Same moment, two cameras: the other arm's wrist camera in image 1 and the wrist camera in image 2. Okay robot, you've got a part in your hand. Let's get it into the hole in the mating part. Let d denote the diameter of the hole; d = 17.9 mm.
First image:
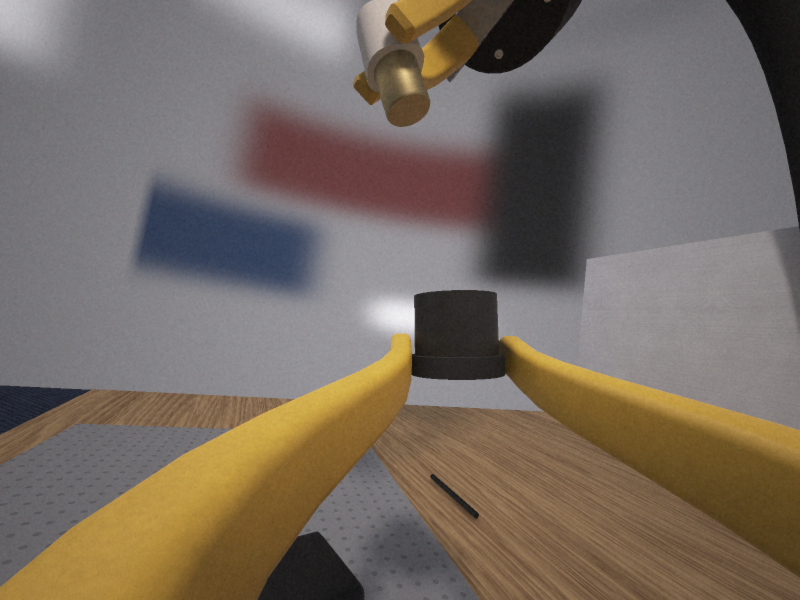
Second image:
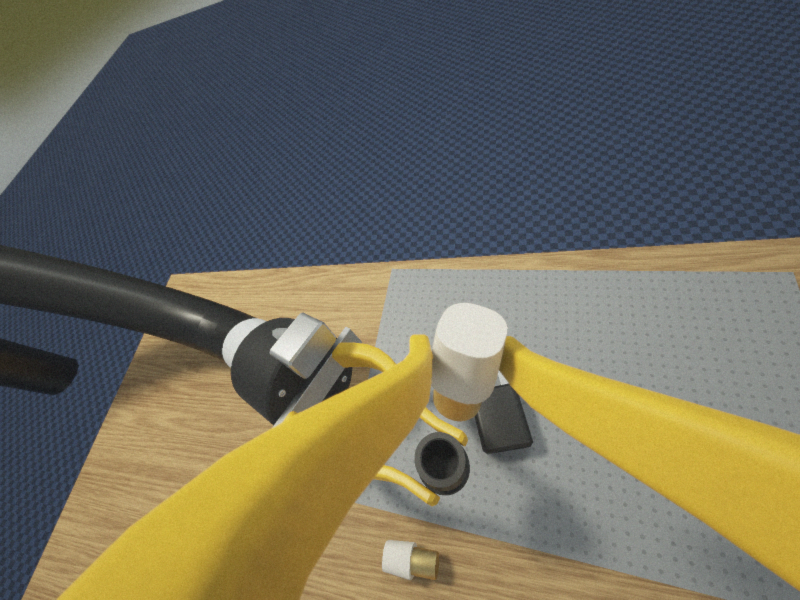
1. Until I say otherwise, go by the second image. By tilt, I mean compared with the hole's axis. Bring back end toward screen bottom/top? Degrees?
Toward screen bottom, 11.6°
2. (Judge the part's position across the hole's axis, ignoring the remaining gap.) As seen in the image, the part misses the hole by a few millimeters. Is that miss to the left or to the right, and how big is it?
To the right, 13.1 mm
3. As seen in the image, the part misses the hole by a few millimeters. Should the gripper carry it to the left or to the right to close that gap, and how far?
To the left, 13.1 mm
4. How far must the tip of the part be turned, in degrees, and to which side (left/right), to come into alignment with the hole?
10.8 degrees, right
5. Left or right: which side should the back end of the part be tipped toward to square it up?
Left
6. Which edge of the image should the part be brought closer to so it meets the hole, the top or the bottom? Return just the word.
bottom
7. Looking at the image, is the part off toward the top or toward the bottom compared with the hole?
It's off toward the top of the image.
